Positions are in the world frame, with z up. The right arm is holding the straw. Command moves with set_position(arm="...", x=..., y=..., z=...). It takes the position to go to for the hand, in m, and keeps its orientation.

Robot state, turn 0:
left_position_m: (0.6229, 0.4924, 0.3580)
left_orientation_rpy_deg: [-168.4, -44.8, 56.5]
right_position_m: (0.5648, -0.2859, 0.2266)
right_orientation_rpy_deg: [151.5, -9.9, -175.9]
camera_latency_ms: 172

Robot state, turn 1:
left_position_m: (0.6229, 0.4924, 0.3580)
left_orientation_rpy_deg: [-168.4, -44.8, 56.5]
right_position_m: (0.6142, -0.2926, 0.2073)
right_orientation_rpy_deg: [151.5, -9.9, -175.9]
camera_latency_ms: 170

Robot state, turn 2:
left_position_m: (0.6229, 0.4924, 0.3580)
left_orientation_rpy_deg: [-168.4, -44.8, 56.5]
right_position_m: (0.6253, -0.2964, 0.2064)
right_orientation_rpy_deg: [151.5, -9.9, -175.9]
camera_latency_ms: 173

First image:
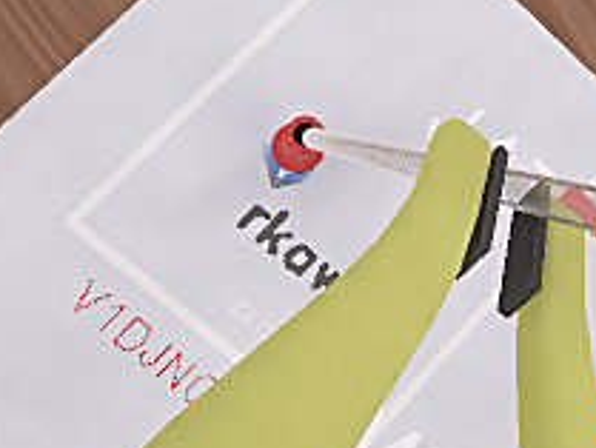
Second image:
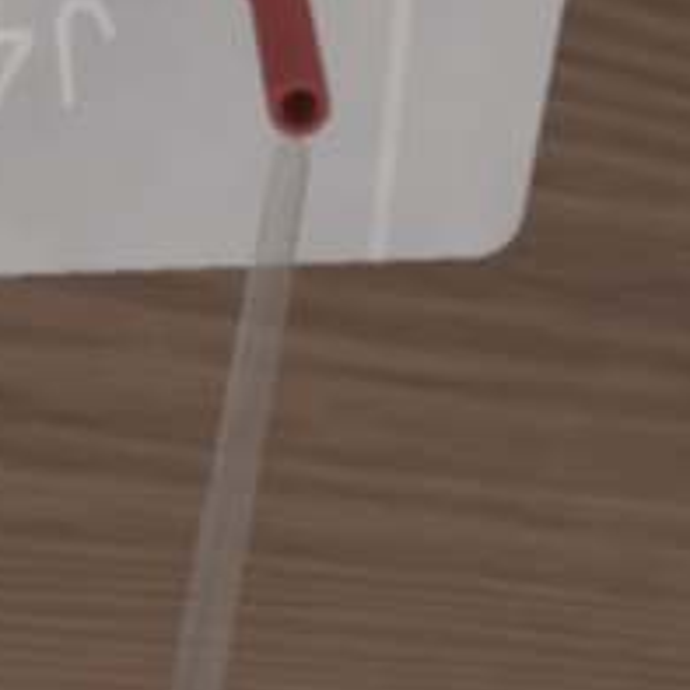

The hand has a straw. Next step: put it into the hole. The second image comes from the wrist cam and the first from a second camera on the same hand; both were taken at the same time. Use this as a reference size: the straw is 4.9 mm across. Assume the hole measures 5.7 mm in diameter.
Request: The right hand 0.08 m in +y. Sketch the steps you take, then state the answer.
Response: Now at (0.6253, -0.2964, 0.2064)
Move by (0.0000, 0.0800, 0.0000)
x: 0.6253 + 0.0000 = 0.6253
y: -0.2964 + 0.0800 = -0.2164
z: 0.2064 + 0.0000 = 0.2064
Answer: set_position(arm="right", x=0.6253, y=-0.2164, z=0.2064)
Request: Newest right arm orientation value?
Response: [151.5, -9.9, -175.9]
